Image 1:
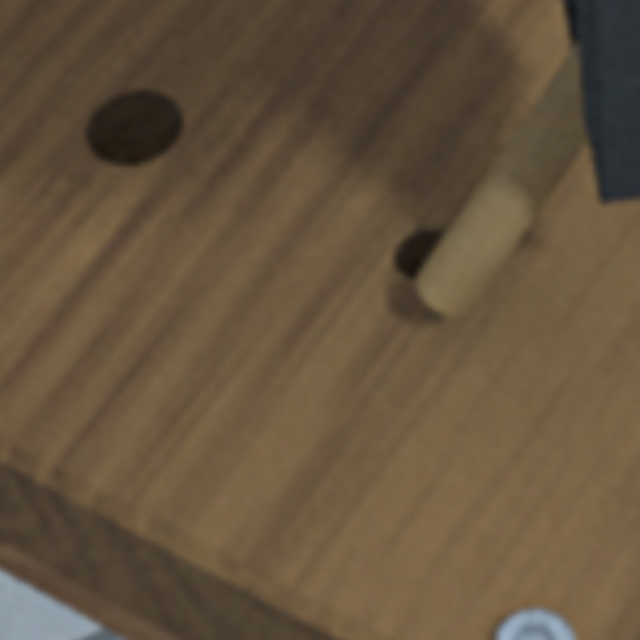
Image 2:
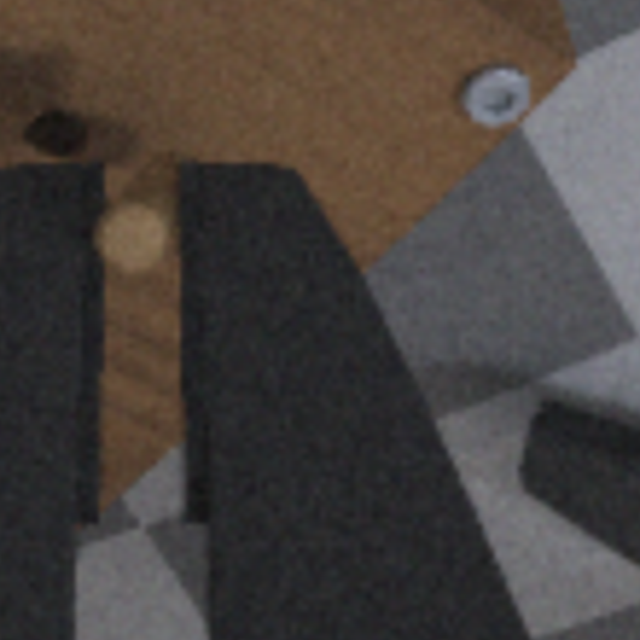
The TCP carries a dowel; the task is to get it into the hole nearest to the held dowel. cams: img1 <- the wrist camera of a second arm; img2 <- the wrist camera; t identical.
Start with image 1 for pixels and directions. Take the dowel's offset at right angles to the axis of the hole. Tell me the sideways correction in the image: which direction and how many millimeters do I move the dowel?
Left, 0.8 mm
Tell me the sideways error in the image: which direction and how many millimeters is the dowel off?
Right, 0.8 mm
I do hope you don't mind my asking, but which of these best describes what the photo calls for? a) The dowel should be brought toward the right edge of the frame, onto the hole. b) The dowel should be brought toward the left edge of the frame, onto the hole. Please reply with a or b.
b
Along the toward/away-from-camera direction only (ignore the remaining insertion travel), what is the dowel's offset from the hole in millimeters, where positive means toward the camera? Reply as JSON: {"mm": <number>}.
{"mm": 10.1}
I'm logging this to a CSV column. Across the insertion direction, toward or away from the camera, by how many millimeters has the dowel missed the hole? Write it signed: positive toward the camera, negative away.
10.1
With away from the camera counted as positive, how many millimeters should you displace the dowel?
10.1 mm
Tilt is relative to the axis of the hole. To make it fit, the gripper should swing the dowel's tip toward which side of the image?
Right
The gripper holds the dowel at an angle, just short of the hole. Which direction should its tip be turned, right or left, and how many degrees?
Right, 32.7 degrees
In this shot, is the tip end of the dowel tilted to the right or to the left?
It's tilted to the left.
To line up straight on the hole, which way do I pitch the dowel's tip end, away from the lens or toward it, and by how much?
Away from the lens, 4.9°
